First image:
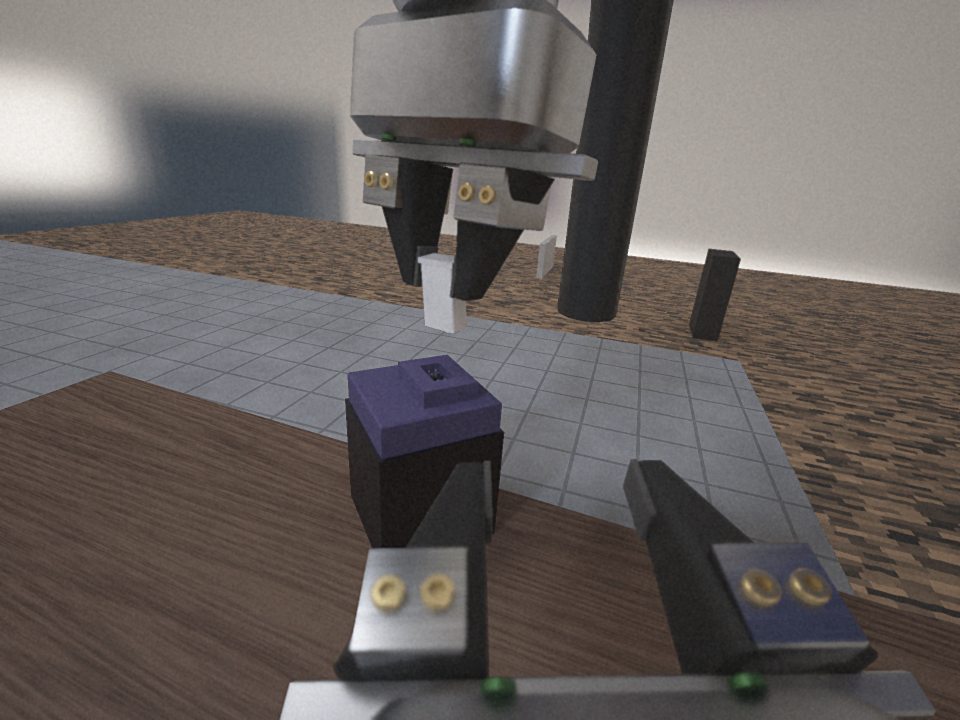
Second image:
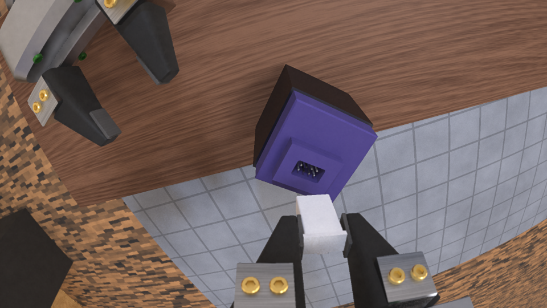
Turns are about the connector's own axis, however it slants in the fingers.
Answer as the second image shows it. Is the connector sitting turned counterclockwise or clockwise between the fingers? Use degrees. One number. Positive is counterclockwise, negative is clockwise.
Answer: 0.1
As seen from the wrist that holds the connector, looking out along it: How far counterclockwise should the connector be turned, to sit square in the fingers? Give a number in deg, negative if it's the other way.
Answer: -0.1
